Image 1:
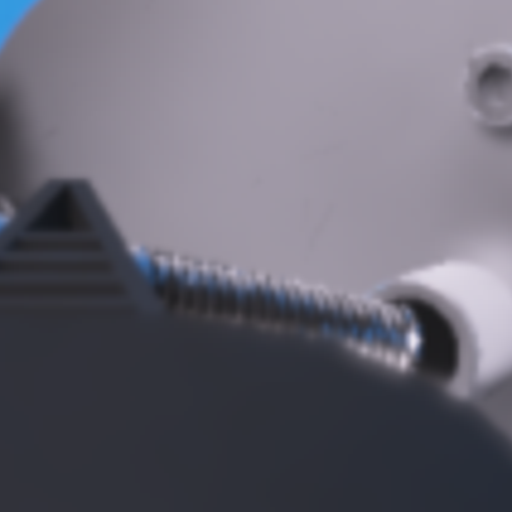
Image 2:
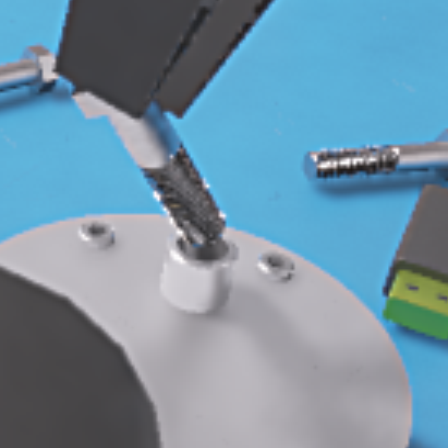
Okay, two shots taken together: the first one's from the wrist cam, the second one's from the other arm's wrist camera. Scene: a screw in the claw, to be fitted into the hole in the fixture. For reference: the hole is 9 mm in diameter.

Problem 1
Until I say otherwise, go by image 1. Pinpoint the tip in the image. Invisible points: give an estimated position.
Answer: (393, 352)
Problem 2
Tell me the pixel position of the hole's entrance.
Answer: (410, 349)
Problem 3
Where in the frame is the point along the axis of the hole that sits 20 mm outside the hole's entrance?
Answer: (293, 392)
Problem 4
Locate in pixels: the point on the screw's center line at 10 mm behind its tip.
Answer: (290, 331)
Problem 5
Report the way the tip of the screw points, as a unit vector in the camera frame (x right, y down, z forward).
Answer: [0.80, 0.18, 0.58]
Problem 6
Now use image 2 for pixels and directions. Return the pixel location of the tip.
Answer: (204, 229)
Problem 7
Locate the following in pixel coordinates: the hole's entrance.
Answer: (202, 245)
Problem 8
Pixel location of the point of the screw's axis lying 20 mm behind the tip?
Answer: (165, 164)
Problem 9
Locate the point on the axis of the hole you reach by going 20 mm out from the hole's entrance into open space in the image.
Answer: (221, 146)
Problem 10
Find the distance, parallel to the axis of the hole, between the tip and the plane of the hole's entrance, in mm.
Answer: 3.4 mm
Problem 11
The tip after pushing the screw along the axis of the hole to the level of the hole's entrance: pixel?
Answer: (201, 245)
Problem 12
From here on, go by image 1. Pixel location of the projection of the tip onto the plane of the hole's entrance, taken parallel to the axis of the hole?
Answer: (411, 346)
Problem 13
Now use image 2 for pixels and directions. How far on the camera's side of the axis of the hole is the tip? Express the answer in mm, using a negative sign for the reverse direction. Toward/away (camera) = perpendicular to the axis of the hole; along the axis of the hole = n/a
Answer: -0.2
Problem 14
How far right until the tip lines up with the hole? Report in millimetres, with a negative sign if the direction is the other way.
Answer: 0.3
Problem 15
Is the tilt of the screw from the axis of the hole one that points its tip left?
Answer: no
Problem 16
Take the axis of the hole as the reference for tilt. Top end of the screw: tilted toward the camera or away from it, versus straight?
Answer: Toward
